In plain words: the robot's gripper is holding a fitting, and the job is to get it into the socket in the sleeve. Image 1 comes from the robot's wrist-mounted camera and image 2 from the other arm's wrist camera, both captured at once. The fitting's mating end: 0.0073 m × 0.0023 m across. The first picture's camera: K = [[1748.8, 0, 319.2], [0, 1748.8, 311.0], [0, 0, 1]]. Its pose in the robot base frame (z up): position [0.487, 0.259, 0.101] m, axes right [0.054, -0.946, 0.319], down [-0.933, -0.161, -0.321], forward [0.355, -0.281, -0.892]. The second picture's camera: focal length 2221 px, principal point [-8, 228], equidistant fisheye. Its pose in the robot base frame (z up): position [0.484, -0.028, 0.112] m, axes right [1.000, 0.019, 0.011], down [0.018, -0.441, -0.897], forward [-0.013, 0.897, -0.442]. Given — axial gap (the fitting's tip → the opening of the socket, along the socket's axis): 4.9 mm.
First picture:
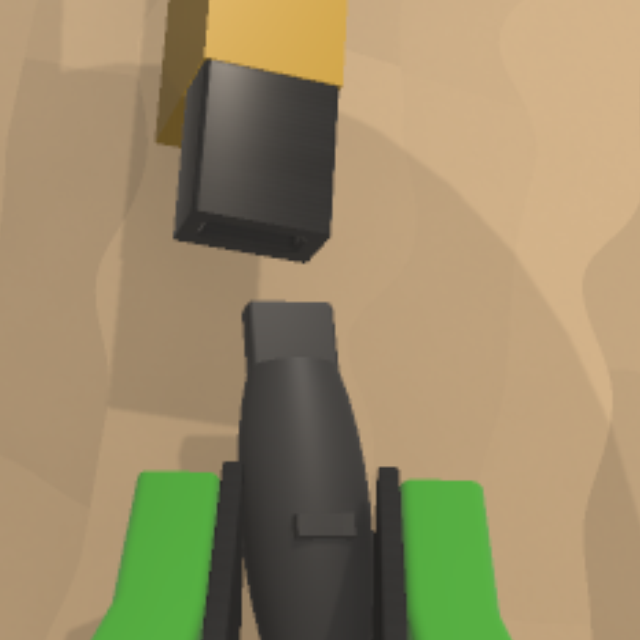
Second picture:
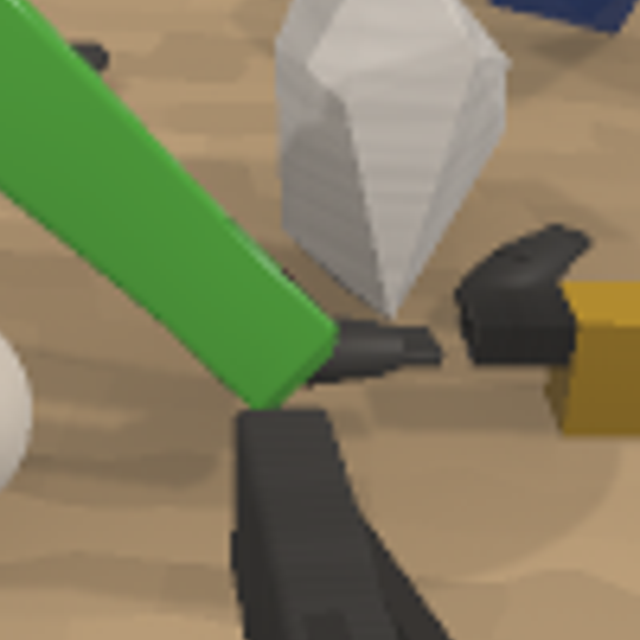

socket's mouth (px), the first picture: [251, 237]
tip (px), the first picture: [287, 306]
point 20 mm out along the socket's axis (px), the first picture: [233, 476]
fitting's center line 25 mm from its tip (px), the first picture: [314, 612]
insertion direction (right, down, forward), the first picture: [0.05, -0.93, 0.36]
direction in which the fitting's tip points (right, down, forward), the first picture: [-0.09, -0.94, 0.34]
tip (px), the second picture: [435, 346]
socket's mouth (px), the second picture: [467, 324]
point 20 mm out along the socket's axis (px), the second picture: [318, 322]
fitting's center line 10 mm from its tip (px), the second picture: [362, 349]
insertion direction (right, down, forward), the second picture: [1.00, 0.02, -0.01]
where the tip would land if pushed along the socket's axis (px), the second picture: [471, 347]
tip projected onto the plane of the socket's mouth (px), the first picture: [290, 251]
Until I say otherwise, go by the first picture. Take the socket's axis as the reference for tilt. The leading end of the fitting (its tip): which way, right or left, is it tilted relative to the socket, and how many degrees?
Left, 8°
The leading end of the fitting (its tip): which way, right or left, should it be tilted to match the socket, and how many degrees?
Right, 8°
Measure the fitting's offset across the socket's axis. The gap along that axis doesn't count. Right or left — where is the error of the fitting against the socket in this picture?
Right
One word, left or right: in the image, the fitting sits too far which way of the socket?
right
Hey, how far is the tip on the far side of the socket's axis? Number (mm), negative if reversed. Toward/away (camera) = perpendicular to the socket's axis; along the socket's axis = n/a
+2.3
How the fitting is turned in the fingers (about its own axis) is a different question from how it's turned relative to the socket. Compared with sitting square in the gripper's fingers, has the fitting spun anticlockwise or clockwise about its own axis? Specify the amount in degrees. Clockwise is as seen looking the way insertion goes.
clockwise, 18 degrees
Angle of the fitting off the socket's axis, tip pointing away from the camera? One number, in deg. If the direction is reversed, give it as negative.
0
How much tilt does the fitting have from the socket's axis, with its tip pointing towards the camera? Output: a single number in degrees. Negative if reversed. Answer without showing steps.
0
